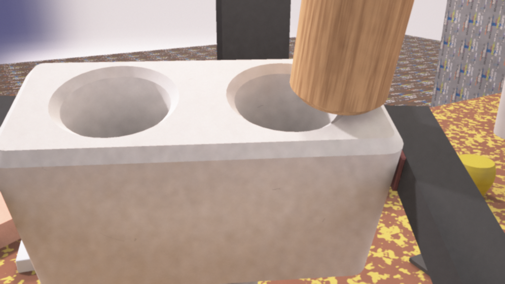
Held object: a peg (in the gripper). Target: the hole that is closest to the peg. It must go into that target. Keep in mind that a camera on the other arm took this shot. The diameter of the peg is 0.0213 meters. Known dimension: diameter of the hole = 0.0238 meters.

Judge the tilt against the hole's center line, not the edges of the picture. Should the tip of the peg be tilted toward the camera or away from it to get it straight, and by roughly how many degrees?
Away from the camera, 6°
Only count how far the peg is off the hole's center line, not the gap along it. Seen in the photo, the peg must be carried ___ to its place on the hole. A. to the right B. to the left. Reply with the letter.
B
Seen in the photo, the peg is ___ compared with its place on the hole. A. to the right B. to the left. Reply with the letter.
A
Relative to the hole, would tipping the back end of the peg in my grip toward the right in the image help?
No
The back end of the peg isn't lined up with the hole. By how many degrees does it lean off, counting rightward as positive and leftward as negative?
+2°
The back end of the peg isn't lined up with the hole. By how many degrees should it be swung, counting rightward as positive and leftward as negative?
-2°
